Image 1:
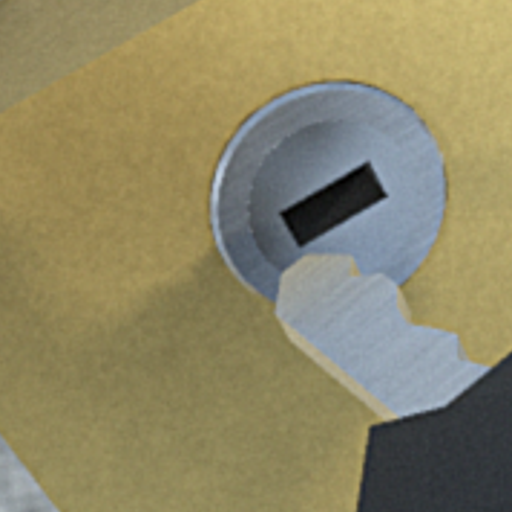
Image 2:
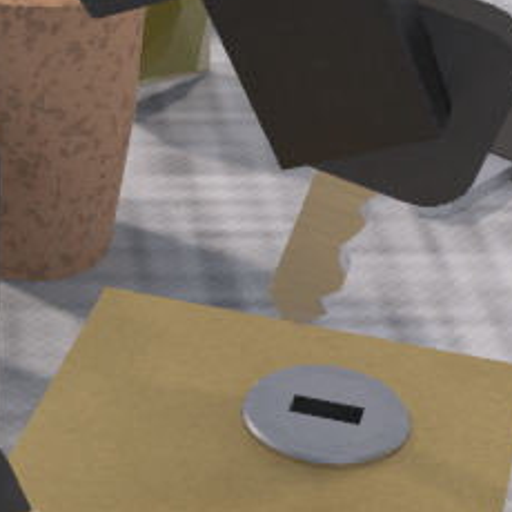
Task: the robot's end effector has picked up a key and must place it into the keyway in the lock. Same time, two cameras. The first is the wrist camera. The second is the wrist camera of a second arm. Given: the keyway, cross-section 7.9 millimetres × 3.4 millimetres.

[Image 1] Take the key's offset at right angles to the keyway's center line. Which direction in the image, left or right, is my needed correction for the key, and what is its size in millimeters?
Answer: Right, 5.0 mm
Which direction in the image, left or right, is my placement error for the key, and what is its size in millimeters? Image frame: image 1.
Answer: Left, 5.0 mm
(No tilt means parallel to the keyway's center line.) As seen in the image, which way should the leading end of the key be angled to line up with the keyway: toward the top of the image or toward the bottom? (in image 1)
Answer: bottom
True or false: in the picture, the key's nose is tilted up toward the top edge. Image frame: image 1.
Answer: True
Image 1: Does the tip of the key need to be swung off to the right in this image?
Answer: Yes.
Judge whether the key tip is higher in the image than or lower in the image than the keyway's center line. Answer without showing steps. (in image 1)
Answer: Lower
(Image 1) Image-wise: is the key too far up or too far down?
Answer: Too far down
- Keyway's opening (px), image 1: (333, 204)
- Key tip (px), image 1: (301, 278)
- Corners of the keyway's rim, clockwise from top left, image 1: (278, 212), (368, 160), (388, 196), (299, 248)
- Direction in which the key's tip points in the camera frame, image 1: [-0.60, -0.44, 0.66]
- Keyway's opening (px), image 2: (326, 409)
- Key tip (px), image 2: (294, 314)
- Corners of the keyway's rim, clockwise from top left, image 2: (294, 394), (364, 408), (359, 425), (288, 411)
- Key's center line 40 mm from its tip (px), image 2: (422, 14)
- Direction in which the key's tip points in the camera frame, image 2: [-0.18, 0.59, 0.79]
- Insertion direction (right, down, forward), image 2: [-0.02, 0.78, 0.62]
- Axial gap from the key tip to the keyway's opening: 0.0106 m
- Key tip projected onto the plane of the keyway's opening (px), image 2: (284, 395)
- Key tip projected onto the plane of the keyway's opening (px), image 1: (269, 224)
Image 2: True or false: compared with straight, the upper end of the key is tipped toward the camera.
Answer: True
